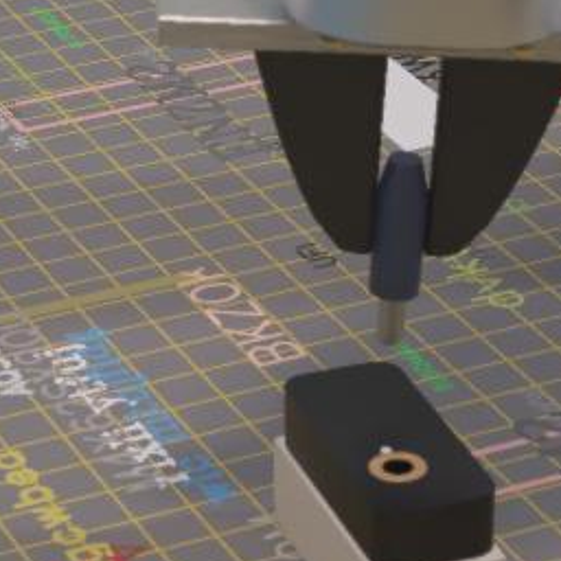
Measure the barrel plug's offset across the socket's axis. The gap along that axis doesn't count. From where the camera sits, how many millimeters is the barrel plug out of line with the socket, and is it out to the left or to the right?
1.8 mm, to the left
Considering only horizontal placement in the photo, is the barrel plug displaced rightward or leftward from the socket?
It's displaced leftward.
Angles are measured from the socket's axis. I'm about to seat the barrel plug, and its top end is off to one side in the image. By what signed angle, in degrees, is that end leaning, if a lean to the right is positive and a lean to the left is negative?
4°
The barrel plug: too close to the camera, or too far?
Too far
